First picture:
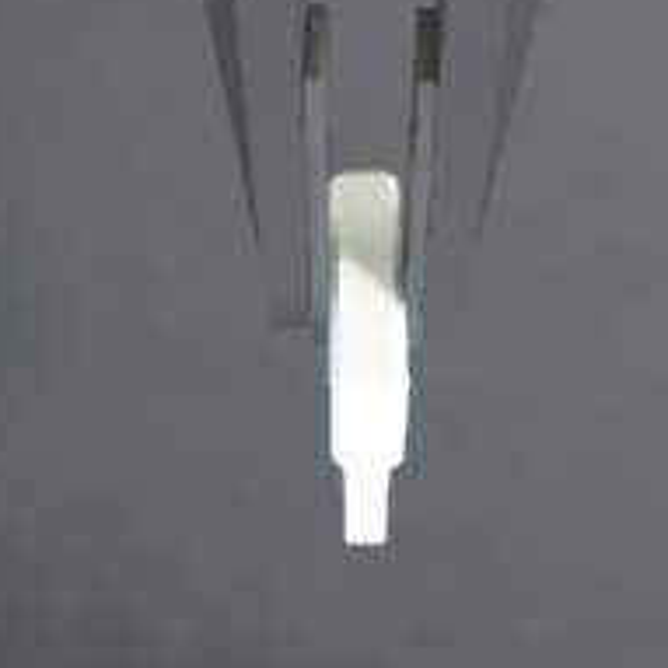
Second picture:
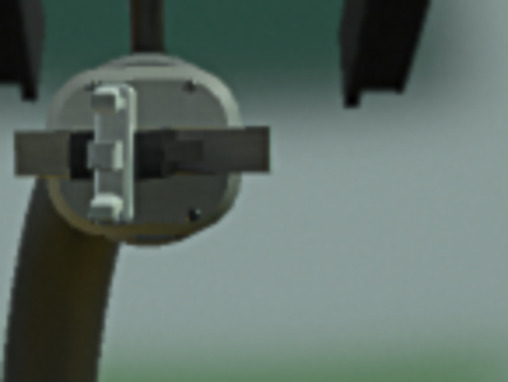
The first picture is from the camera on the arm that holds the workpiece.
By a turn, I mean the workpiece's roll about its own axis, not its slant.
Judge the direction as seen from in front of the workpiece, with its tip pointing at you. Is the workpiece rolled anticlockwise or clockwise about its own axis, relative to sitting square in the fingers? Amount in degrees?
2 degrees clockwise
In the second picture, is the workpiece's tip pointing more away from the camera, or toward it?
toward
